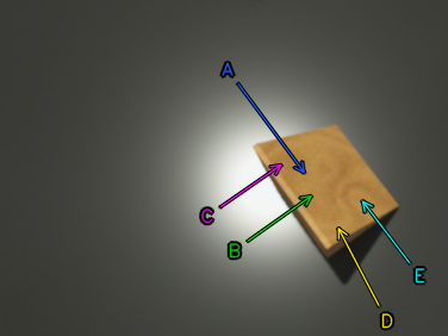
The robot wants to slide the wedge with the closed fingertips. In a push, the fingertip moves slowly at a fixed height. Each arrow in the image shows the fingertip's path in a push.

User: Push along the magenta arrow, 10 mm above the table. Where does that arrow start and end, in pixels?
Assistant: From [220, 207] to [280, 165]

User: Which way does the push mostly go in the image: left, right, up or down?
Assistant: right

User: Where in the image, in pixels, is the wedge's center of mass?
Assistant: [321, 190]

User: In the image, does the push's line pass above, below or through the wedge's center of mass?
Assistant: Above it

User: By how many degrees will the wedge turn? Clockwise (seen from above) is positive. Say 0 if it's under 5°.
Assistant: 46
